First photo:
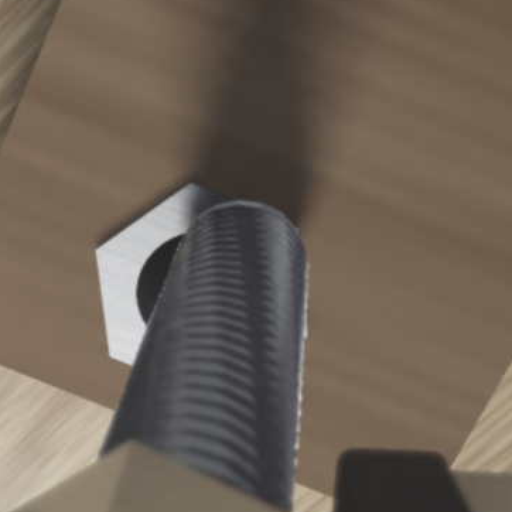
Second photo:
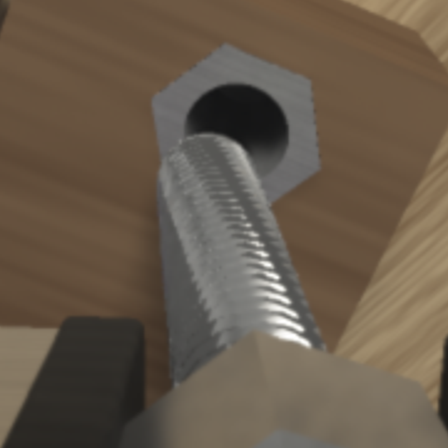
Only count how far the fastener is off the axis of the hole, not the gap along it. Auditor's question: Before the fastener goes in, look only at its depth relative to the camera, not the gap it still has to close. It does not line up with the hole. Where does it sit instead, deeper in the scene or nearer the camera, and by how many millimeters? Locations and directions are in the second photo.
Deeper in the scene, 7.0 mm
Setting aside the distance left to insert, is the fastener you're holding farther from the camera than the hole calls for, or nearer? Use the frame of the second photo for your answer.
Farther
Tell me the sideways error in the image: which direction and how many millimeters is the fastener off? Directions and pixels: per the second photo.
Left, 3.1 mm
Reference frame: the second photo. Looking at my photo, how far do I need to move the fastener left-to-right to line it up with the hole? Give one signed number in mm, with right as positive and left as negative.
+3.1 mm
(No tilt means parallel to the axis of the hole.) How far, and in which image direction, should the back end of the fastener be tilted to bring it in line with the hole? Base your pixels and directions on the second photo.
9° to the left
